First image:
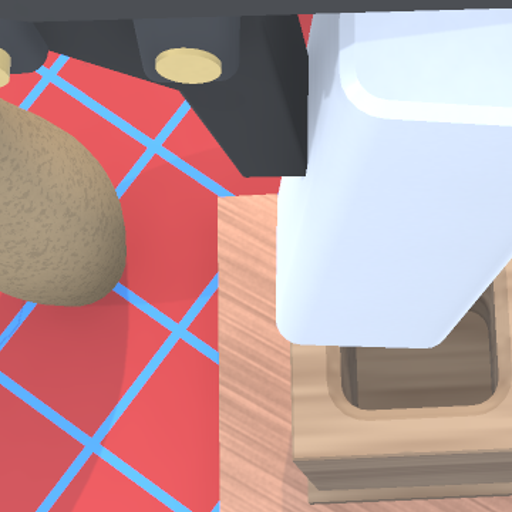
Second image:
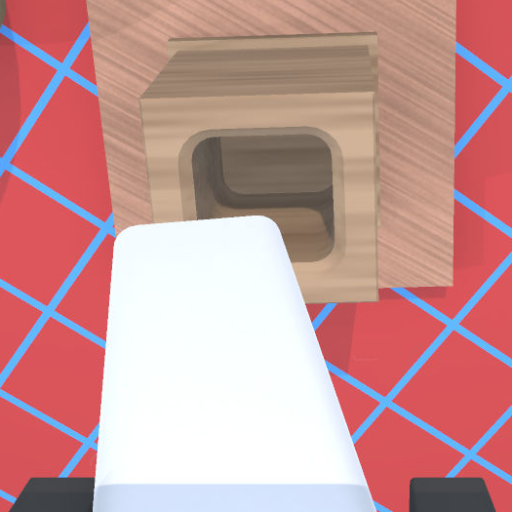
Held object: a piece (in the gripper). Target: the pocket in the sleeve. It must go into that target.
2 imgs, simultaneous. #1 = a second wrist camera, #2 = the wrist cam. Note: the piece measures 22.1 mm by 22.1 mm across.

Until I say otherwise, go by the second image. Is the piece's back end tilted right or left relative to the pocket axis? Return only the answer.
right
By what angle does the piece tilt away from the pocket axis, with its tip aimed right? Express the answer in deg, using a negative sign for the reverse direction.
-11
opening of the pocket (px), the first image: (417, 327)
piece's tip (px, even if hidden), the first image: (362, 264)
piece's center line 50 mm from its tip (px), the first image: (434, 105)
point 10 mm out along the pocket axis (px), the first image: (414, 310)
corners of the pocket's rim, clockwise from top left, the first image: (336, 256), (491, 248), (500, 401), (340, 409)
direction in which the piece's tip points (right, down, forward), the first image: [-0.16, 0.20, 0.97]
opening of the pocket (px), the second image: (263, 205)
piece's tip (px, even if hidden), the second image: (201, 290)
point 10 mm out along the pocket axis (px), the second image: (258, 229)
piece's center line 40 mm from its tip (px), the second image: (225, 489)
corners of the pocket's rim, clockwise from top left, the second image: (187, 141), (330, 137), (335, 266), (199, 270)
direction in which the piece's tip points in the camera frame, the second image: [-0.20, -0.32, 0.92]
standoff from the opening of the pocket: 31.5 mm
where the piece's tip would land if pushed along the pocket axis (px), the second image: (228, 203)
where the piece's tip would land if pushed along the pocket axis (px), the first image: (378, 325)
